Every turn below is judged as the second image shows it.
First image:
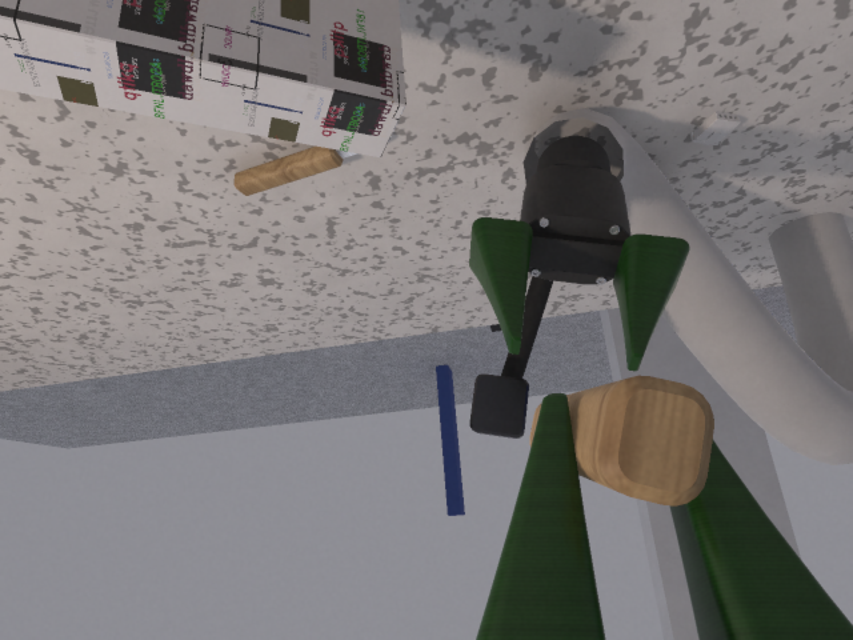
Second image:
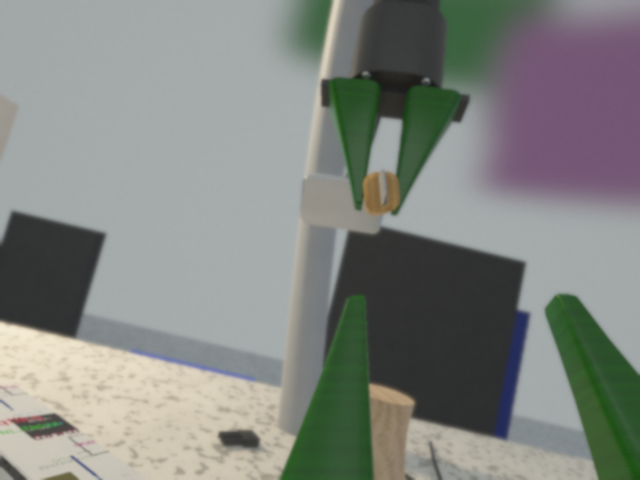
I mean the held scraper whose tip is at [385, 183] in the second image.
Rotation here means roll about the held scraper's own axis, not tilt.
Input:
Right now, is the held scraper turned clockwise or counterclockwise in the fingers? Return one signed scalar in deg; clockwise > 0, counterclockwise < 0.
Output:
-13
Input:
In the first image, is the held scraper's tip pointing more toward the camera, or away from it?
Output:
Away
